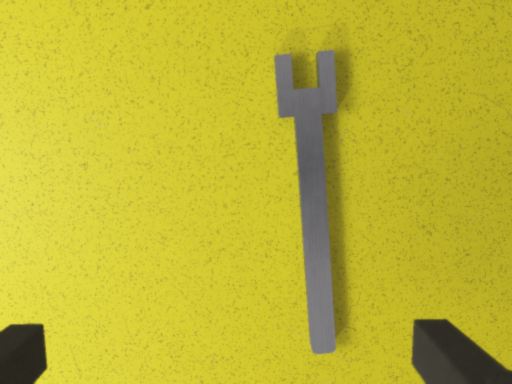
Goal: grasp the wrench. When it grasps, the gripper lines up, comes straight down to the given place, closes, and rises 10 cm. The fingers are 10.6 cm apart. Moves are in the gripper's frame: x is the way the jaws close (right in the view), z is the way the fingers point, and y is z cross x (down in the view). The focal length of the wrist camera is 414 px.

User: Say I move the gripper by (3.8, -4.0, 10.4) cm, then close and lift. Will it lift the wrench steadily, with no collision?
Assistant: Yes.

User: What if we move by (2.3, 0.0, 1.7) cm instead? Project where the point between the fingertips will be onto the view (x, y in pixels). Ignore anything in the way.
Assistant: (302, 318)

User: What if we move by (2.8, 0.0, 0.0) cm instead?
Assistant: (325, 344)

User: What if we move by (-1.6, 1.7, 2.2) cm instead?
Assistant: (187, 359)

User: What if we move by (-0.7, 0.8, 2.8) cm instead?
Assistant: (213, 325)

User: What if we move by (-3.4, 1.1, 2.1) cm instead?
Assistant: (134, 344)

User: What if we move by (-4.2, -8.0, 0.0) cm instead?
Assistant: (62, 59)
